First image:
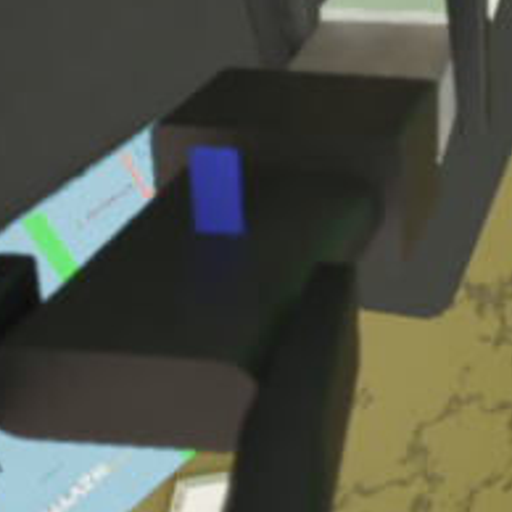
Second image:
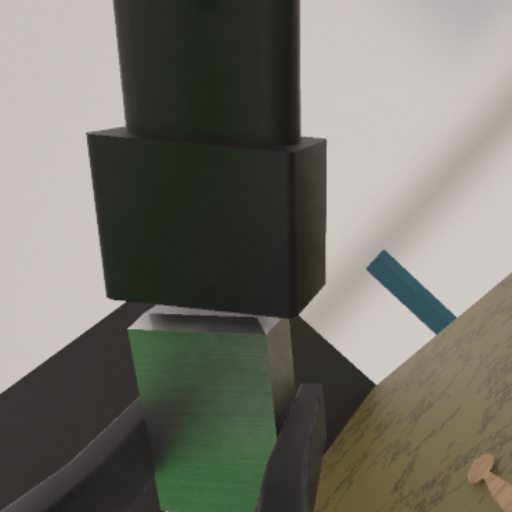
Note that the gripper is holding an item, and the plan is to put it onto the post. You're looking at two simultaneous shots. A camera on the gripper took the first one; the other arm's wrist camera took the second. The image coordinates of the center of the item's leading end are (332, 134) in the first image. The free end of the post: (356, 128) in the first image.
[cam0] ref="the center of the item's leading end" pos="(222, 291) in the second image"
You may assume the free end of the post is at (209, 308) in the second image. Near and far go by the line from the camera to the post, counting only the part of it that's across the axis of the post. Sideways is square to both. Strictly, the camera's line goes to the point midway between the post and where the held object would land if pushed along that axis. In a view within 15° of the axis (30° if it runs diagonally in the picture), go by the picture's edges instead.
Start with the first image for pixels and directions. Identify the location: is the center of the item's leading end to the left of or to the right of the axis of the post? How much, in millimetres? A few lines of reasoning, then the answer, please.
Leading end at (332, 134), post at (356, 128)
Gap along the axis ≈ 3.0 mm
Pushed straight on, it lands at (336, 127)
Its miss has a component of 18.1 px to the left
Scale that way ≈ 7.52 px/mm
Offset = 18.1 / 7.52 = 2.4 mm
Answer: 2.4 mm left
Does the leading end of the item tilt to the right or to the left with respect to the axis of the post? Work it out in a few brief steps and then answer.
Leading end at (332, 134)
50 mm back along its center line: (194, 306)
If it were straight, that would be at (233, 311)
The difference has a component of 36.7 px to the left
At about 10.59 px/mm, that's 36.7 / 10.59 = 3.5 mm
Its tail end leans asin(3.5 / 50) = 4° that way, so its leading end points to the right
Answer: Right
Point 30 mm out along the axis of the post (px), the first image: (310, 218)
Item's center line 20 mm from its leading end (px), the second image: (215, 161)
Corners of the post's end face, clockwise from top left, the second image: (144, 313), (165, 299), (271, 303), (256, 317)
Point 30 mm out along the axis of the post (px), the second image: (182, 110)
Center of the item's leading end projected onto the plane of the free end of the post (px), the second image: (224, 308)
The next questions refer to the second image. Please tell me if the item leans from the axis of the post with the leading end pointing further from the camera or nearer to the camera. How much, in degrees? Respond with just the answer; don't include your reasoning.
2° further
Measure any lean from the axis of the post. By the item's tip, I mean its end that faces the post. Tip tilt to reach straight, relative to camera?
2° toward the camera.
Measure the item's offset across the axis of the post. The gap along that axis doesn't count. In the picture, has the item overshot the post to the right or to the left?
It has overshot to the right.
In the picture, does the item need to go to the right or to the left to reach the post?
It needs to go to the left.
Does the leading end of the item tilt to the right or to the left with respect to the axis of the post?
Left
